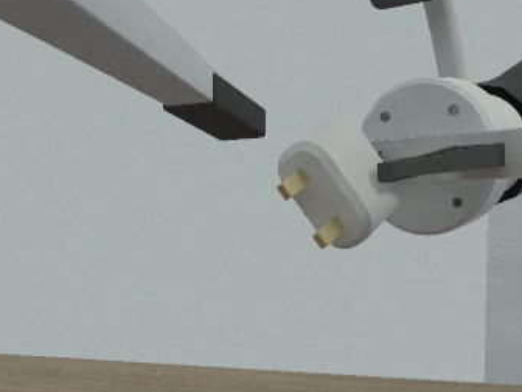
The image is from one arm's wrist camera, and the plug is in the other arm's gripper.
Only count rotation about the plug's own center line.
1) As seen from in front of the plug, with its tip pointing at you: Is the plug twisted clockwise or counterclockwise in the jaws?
Counterclockwise

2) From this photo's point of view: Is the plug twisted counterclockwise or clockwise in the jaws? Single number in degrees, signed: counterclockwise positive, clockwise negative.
26.7

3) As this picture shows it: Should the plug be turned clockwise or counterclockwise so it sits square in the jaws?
Clockwise
